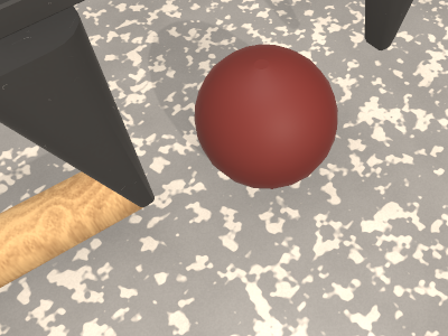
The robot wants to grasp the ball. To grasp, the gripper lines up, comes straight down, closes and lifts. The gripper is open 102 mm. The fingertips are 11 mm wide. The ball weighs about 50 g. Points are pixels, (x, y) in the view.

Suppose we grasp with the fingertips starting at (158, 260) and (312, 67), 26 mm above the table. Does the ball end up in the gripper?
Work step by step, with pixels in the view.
Way in: clear.
The fingers overlap it by 28 mm from their tips.
Width at the pads: 54 mm
Once gripped, the pads press on it head-on.
Weight: about 50 g
Center of mass: (267, 118), 1 mm horizontally from the middle of where it's gripped
The pads can hold that.
Answer: Yes
